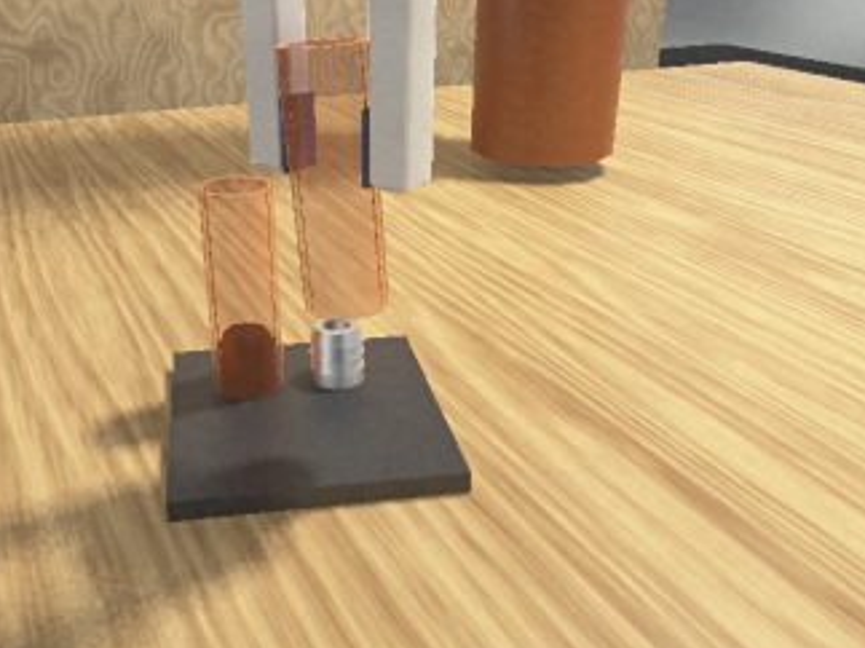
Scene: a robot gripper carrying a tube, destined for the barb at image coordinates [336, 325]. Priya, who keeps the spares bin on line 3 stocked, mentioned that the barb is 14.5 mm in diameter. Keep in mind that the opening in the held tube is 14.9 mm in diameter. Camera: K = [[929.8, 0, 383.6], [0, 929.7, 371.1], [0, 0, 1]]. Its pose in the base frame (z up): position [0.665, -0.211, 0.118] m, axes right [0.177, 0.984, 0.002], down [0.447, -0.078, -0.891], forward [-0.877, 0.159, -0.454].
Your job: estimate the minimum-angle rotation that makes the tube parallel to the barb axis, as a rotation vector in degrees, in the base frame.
[-4, 3, 0]
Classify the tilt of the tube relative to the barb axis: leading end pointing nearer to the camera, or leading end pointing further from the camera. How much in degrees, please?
Nearer, 3 degrees
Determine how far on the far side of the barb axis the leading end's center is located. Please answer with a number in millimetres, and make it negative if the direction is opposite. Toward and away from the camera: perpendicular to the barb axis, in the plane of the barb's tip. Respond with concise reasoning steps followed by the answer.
Leading end at (347, 305), barb at (336, 325)
Gap along the axis ≈ 21.7 mm
Pushed straight on, it lands at (348, 396)
Its miss has a component of 71.0 px nearer to the camera
Scale that way ≈ 1.84 px/mm
Offset = 71.0 / 1.84 = 38.6 mm
Final answer: -38.6
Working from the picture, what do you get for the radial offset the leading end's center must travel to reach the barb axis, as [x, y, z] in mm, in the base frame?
[-38.6, 2.4, 0.0]
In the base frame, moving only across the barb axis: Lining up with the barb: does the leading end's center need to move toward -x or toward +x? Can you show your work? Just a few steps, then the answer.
Move to the right ≈ -2.6 mm, along [0.13, 0.99, 0.00]
Move further from the camera ≈ 38.6 mm, along [-0.99, 0.13, 0.00]
x: -2.6 × 0.13 + 38.6 × -0.99 = -38.6 mm
Final answer: -x
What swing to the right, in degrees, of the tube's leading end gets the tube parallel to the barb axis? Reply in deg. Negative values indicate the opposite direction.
-4
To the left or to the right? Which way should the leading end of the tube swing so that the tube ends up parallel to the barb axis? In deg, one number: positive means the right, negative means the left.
-4
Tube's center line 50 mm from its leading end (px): (323, 56)
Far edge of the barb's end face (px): (336, 316)
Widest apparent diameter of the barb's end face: 44 px
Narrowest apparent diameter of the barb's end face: 18 px
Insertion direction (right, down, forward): [0.00, 0.89, 0.45]
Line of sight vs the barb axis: 66 degrees
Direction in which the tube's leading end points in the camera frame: [0.08, 0.91, 0.41]
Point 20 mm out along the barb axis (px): (334, 251)
